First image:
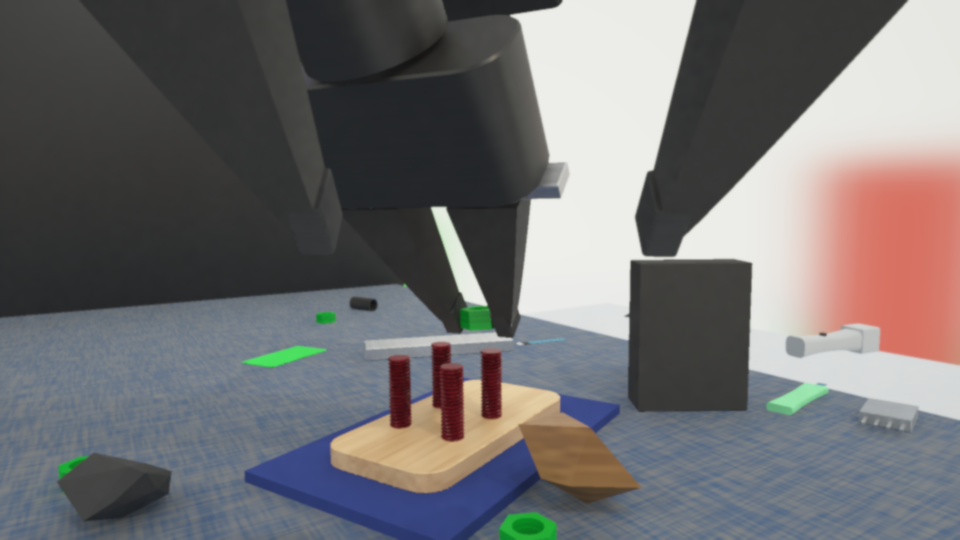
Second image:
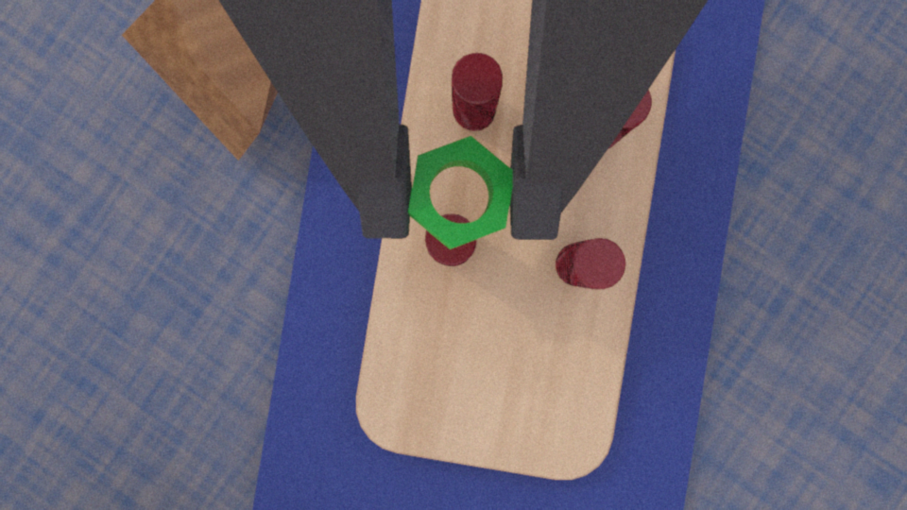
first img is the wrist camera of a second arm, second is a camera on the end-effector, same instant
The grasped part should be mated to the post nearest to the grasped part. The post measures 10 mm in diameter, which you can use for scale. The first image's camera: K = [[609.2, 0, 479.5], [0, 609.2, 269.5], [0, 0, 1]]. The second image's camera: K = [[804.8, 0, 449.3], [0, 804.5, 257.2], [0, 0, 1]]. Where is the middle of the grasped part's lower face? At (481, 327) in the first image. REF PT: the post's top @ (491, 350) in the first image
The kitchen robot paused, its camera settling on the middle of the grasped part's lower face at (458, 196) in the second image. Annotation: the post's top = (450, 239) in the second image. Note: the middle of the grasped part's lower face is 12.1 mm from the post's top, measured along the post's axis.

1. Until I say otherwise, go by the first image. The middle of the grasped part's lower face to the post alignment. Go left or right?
Right
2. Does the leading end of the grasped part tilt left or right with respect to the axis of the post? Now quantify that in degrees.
Right, 3 deg
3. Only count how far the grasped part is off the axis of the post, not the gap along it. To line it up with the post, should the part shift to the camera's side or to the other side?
the other side
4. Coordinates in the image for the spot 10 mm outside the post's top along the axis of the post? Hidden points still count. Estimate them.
(490, 329)
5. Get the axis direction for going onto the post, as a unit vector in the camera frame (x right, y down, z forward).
[0.01, 0.99, 0.10]
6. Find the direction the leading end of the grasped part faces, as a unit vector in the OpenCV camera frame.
[0.07, 0.99, 0.08]
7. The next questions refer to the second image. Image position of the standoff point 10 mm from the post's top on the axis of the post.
(450, 237)
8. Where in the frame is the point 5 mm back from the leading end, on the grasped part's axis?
(460, 193)
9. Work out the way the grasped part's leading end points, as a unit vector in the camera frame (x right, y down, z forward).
[-0.05, 0.01, 1.00]
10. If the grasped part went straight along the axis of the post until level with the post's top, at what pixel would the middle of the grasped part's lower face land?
(458, 202)
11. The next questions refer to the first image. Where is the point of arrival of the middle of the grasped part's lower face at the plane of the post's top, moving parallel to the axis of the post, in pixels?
(482, 353)
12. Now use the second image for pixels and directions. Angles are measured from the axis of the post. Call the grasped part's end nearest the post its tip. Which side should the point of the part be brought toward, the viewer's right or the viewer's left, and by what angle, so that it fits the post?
The viewer's right, 4°
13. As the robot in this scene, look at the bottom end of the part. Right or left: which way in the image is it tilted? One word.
left
